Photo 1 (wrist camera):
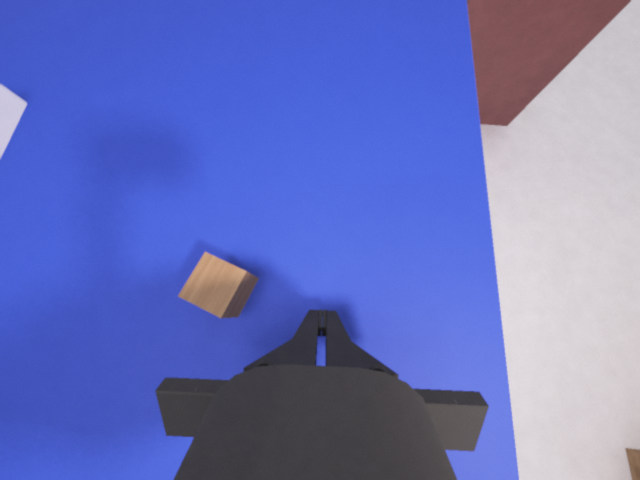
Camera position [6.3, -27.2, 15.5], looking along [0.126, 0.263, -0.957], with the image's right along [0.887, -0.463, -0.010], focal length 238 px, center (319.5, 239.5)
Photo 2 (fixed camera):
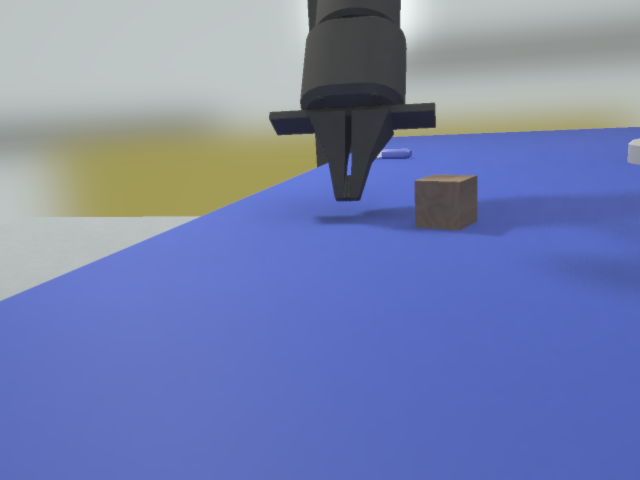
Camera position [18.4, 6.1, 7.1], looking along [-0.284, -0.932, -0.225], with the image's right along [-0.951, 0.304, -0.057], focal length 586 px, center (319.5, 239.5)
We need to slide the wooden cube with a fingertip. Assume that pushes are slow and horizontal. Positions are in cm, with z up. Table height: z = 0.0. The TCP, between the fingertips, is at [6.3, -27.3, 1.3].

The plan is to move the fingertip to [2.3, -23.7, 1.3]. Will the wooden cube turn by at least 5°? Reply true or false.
false
